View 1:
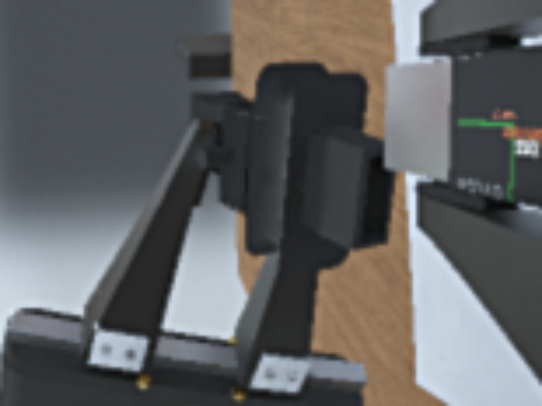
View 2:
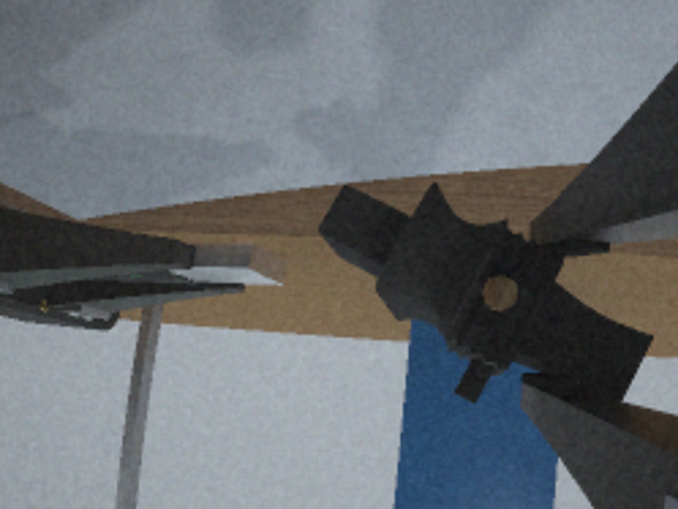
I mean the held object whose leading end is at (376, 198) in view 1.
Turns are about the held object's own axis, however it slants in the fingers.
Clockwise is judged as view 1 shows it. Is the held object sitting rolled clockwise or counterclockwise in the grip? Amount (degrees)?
10.6° counterclockwise

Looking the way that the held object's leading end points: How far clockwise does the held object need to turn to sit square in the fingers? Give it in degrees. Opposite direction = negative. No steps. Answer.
-10.6

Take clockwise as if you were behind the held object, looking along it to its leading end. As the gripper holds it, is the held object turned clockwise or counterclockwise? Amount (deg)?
10.6° clockwise

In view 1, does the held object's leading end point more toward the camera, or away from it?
Toward
